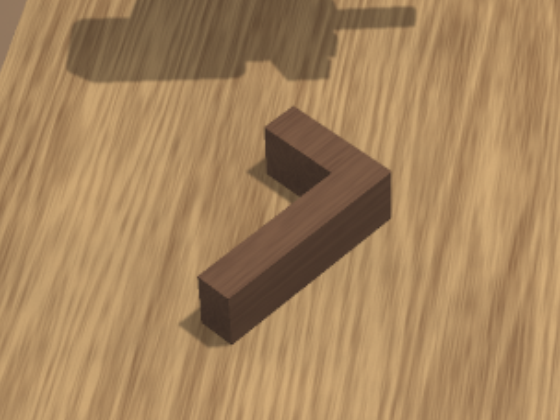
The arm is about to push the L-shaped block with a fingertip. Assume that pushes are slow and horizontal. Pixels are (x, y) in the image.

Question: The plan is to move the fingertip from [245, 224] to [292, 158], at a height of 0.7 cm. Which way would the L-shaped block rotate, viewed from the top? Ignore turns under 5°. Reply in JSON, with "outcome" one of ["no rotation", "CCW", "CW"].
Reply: {"outcome": "CW"}
